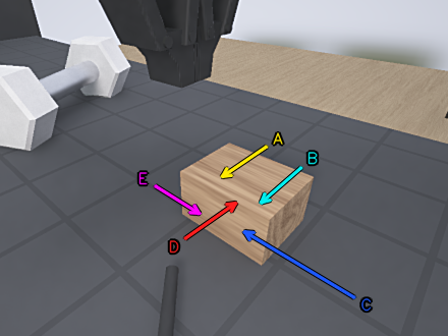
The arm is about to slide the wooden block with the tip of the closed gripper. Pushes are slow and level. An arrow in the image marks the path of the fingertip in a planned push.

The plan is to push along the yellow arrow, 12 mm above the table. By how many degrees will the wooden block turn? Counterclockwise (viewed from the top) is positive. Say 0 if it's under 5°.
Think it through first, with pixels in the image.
The push goes from (266, 146) to (222, 176).
In the image, it goes mostly left.
The center of mass is at (243, 196). Projected to the push's height, it's at (242, 202).
The push's line passes above the center of mass.
Pushing left, above the center of mass, turns it counterclockwise.
Answer: 42
